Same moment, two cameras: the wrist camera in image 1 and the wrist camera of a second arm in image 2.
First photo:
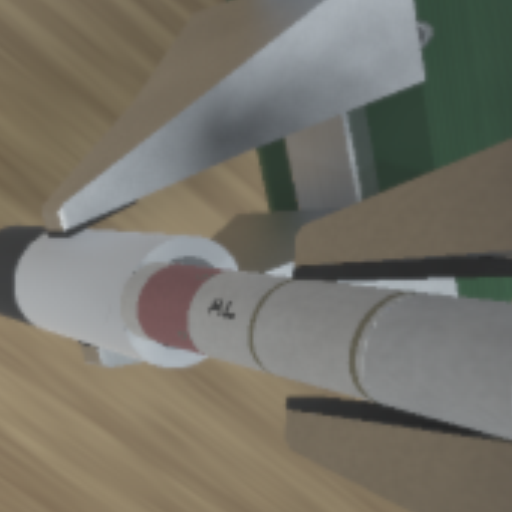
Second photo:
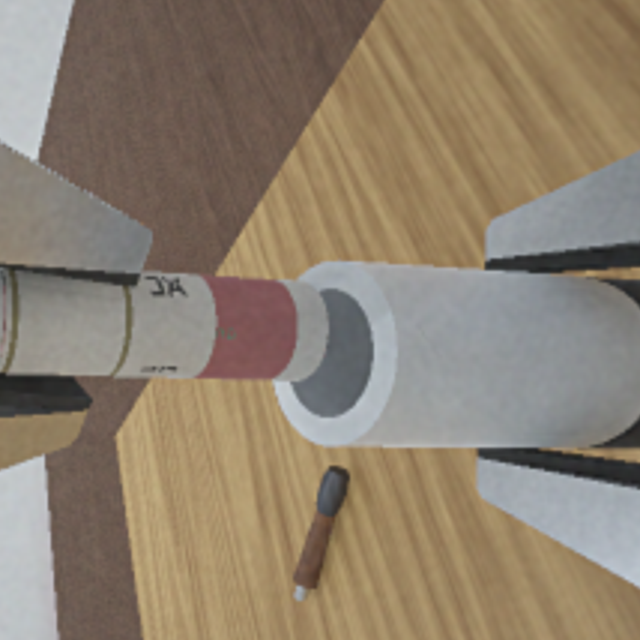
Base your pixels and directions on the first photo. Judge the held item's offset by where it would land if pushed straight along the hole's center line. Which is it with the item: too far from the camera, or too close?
Too close to the camera, 5 mm.
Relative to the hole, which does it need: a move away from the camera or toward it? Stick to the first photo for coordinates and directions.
away
